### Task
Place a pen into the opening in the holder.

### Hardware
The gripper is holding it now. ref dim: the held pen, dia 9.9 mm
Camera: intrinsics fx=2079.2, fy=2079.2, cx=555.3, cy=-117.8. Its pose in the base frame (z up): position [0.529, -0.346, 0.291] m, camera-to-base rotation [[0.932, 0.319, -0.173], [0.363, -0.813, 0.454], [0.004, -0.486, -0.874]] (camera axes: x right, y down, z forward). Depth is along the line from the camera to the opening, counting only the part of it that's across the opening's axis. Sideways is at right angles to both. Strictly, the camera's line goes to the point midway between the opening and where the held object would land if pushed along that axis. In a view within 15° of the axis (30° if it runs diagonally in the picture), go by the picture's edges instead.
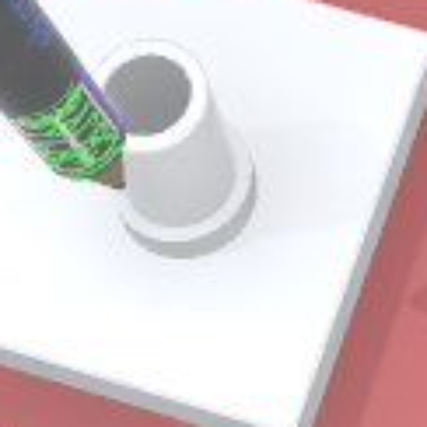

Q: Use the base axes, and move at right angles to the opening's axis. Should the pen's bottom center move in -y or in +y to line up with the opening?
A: +y
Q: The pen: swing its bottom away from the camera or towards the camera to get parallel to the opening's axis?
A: away
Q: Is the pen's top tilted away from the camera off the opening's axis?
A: yes
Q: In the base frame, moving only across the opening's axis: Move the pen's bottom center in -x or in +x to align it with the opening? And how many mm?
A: 5.3 mm -x
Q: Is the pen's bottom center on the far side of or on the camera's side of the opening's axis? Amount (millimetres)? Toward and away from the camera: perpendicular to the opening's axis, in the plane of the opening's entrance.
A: 13.4 mm to the camera's side
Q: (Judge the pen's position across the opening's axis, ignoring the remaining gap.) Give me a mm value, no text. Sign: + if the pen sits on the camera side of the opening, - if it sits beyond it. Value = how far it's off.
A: 13.4
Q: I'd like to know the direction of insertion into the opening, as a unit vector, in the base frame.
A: [0.00, 0.00, -1.00]
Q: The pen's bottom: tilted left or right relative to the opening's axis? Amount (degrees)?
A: 5° right
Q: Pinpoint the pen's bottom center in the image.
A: (121, 186)
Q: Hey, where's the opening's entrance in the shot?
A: (146, 93)
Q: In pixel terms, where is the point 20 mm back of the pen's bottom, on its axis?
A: (70, 122)
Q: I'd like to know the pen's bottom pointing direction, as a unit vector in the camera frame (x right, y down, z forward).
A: [0.11, 0.49, 0.87]
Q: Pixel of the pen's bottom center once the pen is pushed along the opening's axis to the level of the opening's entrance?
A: (132, 208)
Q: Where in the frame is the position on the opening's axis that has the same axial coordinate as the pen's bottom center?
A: (136, 69)
